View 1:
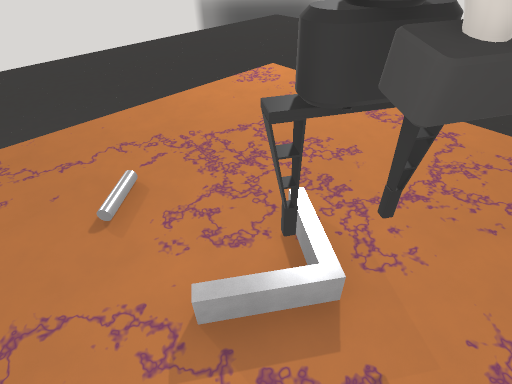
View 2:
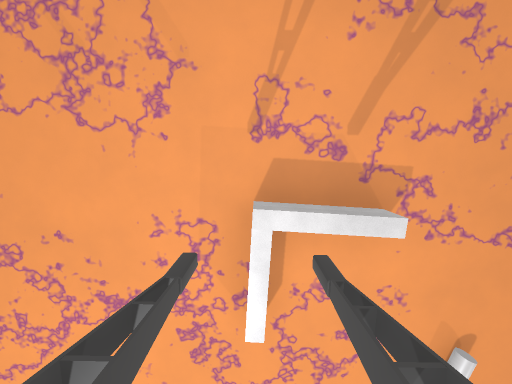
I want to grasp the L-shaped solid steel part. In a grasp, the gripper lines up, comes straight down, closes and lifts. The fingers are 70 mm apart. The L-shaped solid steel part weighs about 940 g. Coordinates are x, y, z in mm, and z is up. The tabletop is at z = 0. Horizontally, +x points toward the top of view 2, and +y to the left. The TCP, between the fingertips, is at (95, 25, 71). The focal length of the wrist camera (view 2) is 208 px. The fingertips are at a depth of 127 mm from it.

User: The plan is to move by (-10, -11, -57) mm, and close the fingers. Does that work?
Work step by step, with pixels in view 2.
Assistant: Open fingertips: (229, 240) and (307, 241)
Their height above the table: 14 mm
Way in: clear.
The fingers overlap it by 19 mm from their tips.
Width at the pads: 16 mm
Once gripped, the pads press on it head-on.
Weight: about 940 g
Center of mass: (292, 245), 29 mm horizontally from the middle of where it's gripped
The pads can hold that.
Answer: Yes.
